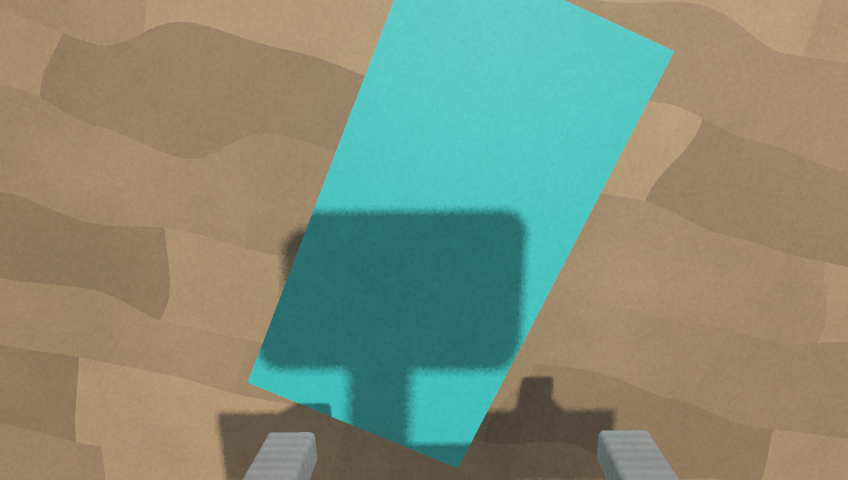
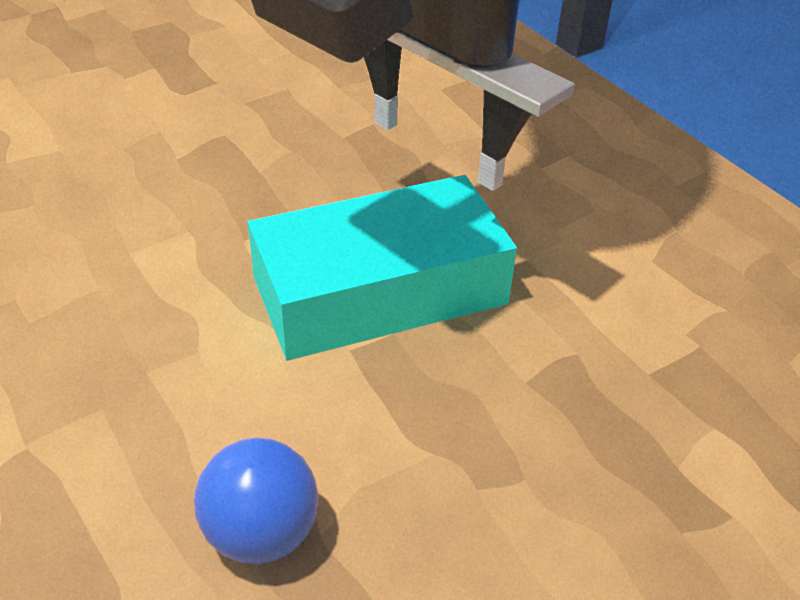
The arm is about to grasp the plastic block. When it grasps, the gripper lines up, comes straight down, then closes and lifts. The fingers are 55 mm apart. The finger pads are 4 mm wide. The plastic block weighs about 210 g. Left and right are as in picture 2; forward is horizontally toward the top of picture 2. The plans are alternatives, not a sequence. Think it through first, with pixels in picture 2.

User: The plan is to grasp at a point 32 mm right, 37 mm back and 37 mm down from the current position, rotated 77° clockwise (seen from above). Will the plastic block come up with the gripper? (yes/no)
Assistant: Open fingertips: (476, 303) and (529, 235)
Their height above the table: 24 mm
Way in: clear.
The fingers overlap it by 12 mm from their tips.
They meet a corner or a slope.
That's too steep for friction to hold.
Answer: no

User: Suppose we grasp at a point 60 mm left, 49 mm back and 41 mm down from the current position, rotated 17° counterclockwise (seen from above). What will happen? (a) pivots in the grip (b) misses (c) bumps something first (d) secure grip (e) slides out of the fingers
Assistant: Open fingertips: (250, 269) and (355, 309)
Their height above the table: 20 mm
Way in: a finger hits the plastic block at (368, 284).
Answer: c

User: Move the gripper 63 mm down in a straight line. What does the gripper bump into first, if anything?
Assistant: Path of the gripper's tip: (435, 152) to (429, 255)
Height above the table: 61 mm to -2 mm
After 27 mm, a finger hits the plastic block at (473, 227).
Answer: The plastic block
